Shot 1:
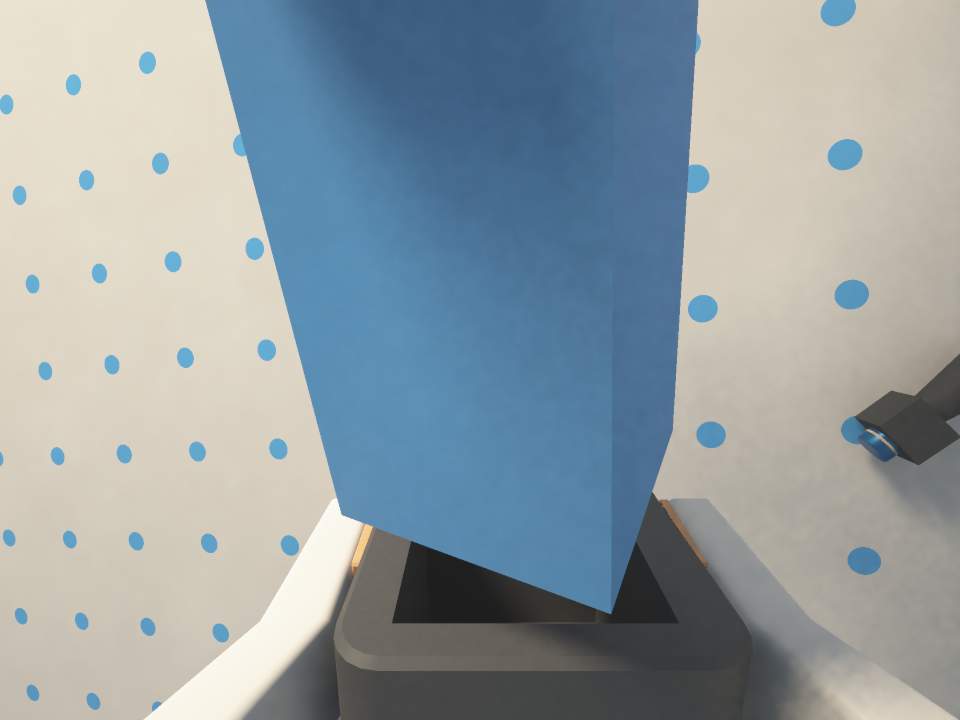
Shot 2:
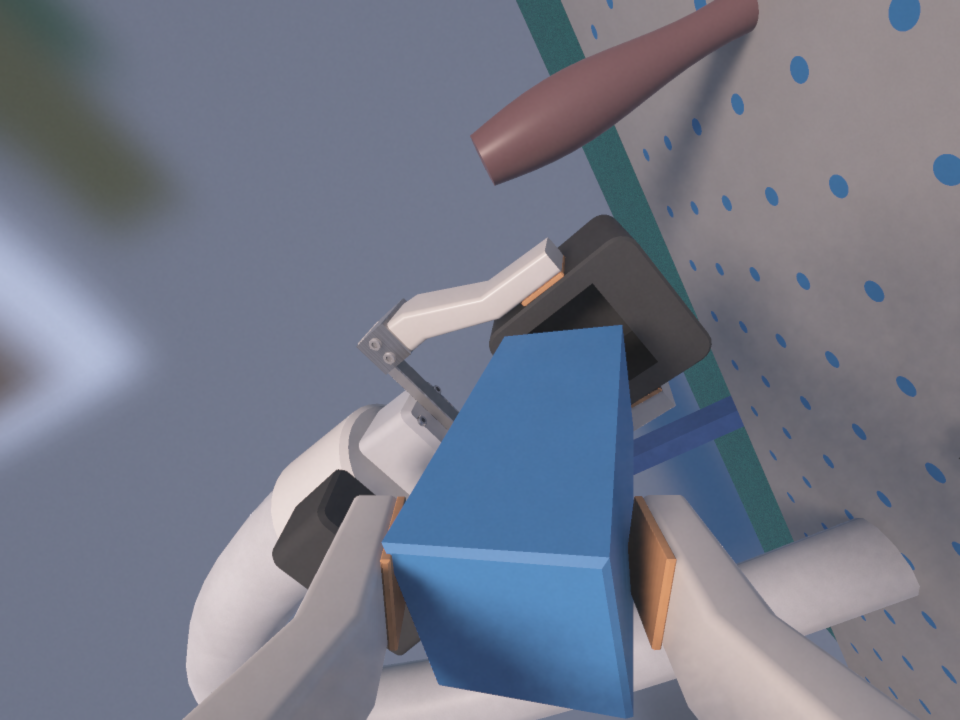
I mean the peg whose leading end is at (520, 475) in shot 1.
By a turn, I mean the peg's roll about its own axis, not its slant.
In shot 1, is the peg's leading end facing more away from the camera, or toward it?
away
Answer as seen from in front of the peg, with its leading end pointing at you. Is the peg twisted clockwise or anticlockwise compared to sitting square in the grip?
clockwise
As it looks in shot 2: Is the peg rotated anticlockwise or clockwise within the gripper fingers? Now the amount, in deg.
anticlockwise, 13 degrees
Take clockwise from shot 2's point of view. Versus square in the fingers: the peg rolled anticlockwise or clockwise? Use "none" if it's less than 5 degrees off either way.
anticlockwise
